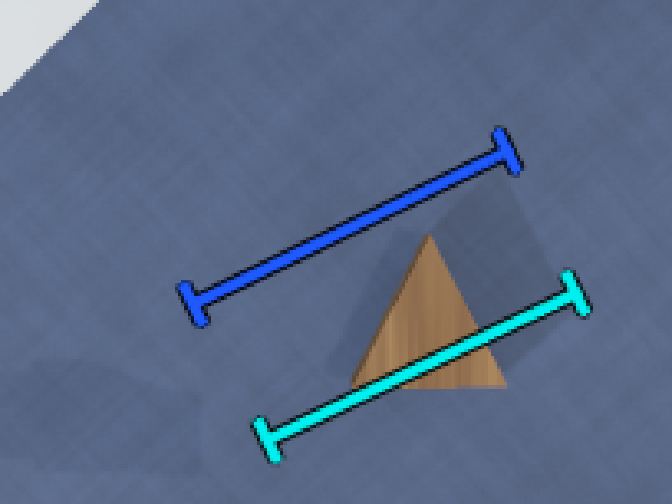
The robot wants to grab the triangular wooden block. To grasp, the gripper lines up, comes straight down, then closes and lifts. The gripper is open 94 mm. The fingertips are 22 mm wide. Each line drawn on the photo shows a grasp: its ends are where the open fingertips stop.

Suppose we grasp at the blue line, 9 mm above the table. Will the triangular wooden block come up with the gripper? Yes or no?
No
